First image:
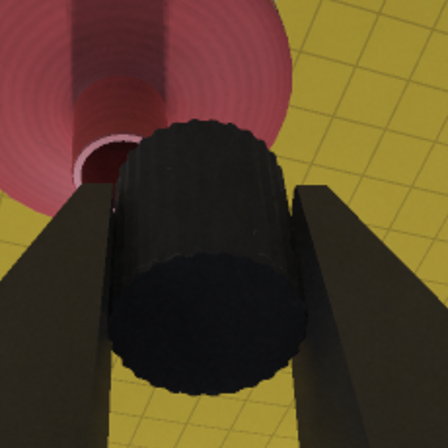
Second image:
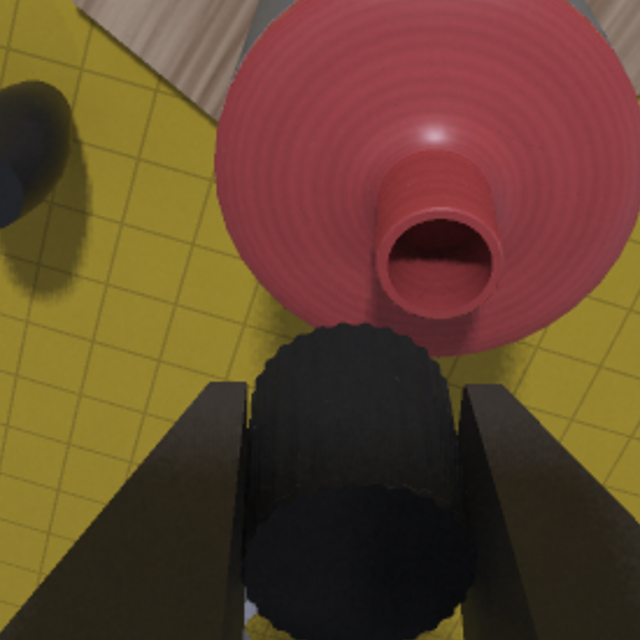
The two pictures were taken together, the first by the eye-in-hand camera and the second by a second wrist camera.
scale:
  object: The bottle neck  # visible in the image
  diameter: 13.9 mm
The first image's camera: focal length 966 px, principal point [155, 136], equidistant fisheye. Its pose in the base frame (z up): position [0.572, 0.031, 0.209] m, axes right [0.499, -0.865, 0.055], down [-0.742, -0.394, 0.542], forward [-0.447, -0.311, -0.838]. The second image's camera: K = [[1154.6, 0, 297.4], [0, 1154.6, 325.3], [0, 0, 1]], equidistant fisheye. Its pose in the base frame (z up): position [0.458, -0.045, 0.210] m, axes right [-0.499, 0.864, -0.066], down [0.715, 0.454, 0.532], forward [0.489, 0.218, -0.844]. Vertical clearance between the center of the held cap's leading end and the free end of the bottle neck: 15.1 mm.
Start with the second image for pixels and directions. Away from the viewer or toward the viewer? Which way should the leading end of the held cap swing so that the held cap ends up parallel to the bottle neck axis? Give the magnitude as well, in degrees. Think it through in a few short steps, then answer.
If it were straight, the held cap would be seen about 36° from end-on
It's seen about 37° from end-on
Its rear end leans 37 - 36 = 1° away from the viewer, so its leading end points toward the viewer
So: away, 1°
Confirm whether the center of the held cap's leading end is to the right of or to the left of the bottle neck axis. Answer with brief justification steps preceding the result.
Leading end at [350, 406], bottle neck at [440, 265]
Gap along the axis ≈ 15.1 mm
Pushed straight on, it lands at [354, 326]
Its miss has a component of 86.5 px to the left
Scale that way ≈ 9.13 px/mm
Offset = 86.5 / 9.13 = 9.5 mm
So: left
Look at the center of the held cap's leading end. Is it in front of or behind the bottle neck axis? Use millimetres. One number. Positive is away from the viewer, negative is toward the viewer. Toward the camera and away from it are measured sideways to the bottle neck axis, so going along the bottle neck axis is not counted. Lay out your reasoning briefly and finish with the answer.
The second image: leading end at [350, 406], bottle neck at [440, 265]
The first image: leading end at [200, 190], bottle neck at [122, 175]
Let g be the gap along the axis, d the offset away from the second image's camera, and s the offset to the right in the second image
s ≈ -9.5 mm
In the second image it looks 13.3 mm out along the axis: 0.49 g + 0.87 d + 0.07 s = 13.3
In the first image it looks 2.2 mm out along the axis: 0.58 g - 0.82 d + 0.03 s = 2.2
Solving: g = 15.0 mm, d = 7.6 mm
So: 7.6
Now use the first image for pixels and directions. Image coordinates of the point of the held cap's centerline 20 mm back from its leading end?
[206, 304]
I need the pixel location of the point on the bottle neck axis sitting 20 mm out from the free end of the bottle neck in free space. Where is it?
[126, 272]
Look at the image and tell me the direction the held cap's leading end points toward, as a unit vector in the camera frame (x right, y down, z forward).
[0.01, -0.54, 0.84]
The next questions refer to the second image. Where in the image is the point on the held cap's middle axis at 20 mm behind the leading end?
[357, 543]
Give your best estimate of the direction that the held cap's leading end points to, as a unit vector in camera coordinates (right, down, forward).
[0.01, -0.54, 0.84]
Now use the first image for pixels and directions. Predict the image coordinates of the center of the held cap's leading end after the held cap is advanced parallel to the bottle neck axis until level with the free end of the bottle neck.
[189, 123]
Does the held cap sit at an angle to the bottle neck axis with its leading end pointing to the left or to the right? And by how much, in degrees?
right, 3°
